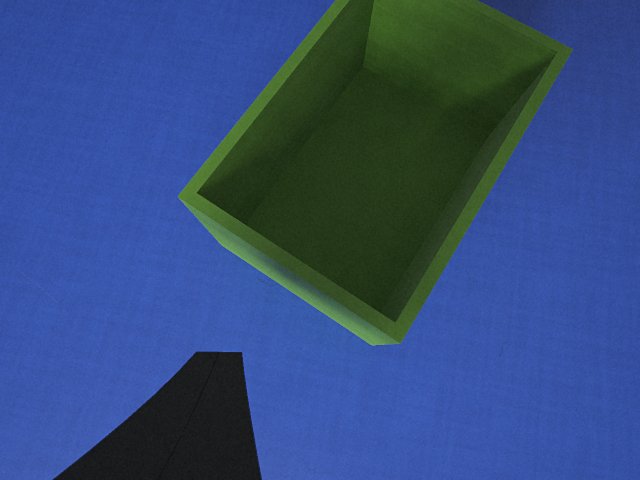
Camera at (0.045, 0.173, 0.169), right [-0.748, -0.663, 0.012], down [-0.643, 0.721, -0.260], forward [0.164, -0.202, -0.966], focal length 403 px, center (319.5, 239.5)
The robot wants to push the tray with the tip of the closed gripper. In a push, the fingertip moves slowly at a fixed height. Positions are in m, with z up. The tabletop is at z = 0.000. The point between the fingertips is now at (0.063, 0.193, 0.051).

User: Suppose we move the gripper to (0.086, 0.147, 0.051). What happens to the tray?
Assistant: It slides, and turns clockwise by about 10° (seen from above).

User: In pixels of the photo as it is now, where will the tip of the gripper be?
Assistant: (271, 193)
